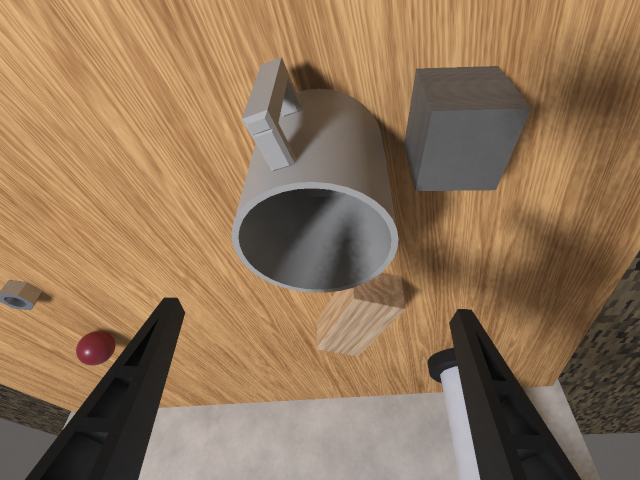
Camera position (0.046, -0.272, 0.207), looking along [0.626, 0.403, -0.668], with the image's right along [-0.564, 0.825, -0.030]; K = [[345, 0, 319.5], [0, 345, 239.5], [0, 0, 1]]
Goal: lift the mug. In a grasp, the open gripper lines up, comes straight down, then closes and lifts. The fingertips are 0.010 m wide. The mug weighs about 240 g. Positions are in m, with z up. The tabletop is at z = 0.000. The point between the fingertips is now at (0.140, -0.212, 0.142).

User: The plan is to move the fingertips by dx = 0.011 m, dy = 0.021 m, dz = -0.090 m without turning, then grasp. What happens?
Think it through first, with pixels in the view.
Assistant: Open fingertips: (255, 190) and (426, 197)
Their height above the table: 0.051 m
Way in: a finger hits the mug at (233, 230).
Answer: A finger hits the mug on the way in.

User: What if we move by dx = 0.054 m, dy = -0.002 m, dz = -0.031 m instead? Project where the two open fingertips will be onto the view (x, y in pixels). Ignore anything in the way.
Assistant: (162, 295) and (353, 303)

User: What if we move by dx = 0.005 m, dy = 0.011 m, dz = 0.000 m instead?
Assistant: (205, 319) and (462, 329)

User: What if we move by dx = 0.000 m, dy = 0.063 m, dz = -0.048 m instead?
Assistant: (324, 264) and (511, 271)

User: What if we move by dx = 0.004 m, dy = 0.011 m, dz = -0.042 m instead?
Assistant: (228, 238) and (442, 246)

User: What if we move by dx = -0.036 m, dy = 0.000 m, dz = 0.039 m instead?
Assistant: (181, 385) and (620, 403)

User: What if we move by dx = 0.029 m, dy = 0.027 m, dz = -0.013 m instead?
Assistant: (227, 326) and (437, 334)

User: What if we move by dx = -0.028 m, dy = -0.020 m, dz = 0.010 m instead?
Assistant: (130, 270) and (493, 284)

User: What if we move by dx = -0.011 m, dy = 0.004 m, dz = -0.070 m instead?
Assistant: (240, 174) and (444, 182)
